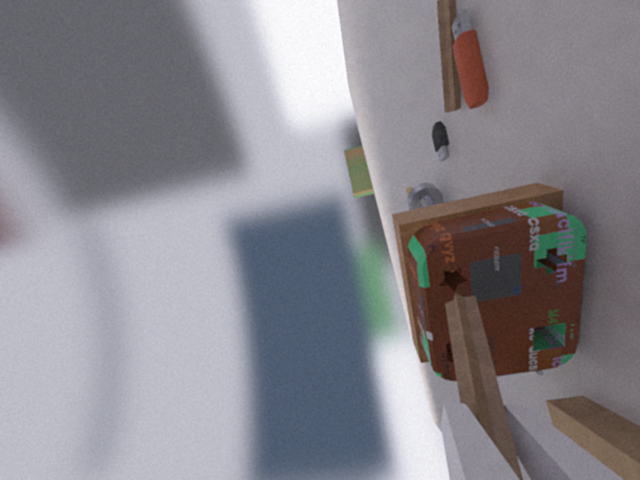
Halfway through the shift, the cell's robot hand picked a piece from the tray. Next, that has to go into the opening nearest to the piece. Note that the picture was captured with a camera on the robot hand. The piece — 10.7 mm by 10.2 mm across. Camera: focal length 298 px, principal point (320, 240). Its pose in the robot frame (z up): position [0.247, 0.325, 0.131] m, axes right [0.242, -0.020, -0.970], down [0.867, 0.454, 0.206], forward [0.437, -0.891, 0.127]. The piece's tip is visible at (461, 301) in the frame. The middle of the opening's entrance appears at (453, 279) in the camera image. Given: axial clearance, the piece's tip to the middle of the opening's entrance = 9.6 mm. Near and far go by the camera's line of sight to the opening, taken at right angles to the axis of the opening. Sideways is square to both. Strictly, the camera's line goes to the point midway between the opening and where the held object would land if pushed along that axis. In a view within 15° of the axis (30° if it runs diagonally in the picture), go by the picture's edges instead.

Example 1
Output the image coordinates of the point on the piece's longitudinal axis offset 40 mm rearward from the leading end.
(485, 417)

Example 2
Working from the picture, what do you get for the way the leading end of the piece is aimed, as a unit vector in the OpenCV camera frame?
[0.21, -0.60, 0.77]

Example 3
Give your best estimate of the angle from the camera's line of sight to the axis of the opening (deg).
35.1 degrees

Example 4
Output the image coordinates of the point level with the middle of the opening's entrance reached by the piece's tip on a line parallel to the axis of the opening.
(451, 287)

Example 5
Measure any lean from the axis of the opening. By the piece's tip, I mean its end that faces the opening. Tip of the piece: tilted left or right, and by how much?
Right by 17.8°

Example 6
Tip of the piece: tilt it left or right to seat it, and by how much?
Left by 17.8°

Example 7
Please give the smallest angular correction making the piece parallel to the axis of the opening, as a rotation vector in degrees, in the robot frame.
[-13, -1, 14]

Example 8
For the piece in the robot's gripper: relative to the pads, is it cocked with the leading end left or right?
Right

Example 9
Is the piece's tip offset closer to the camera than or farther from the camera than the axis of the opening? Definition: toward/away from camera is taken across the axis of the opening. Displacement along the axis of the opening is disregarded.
Farther

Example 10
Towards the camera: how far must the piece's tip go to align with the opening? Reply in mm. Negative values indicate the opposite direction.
3.0

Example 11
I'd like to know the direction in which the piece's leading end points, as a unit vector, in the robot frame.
[-0.14, -0.96, -0.23]

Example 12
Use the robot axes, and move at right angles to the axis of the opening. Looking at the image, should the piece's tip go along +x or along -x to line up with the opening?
-x

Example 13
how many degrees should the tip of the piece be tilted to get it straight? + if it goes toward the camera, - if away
-7.0°

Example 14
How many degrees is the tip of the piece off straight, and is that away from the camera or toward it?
7.0°, toward the camera

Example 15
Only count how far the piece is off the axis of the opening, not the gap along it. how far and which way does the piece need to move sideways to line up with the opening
2.4 mm right

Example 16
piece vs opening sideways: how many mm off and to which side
2.4 mm, left

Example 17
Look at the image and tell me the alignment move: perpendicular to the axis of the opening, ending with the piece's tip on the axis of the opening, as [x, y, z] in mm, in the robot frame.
[-3.7, -0.4, -0.8]

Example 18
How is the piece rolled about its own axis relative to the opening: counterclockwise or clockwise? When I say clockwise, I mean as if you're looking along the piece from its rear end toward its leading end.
Clockwise

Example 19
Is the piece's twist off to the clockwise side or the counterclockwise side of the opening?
clockwise
